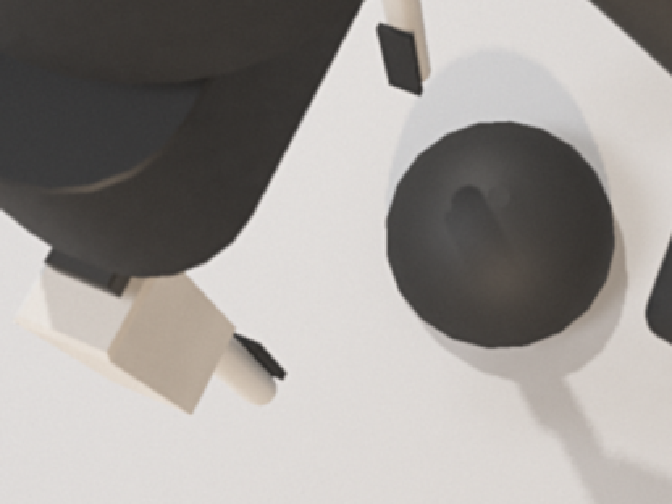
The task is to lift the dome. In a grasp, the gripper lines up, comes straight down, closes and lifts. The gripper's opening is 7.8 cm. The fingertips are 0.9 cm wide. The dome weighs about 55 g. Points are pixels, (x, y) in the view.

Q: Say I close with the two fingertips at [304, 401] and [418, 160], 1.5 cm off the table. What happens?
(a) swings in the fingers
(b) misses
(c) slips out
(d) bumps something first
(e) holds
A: d
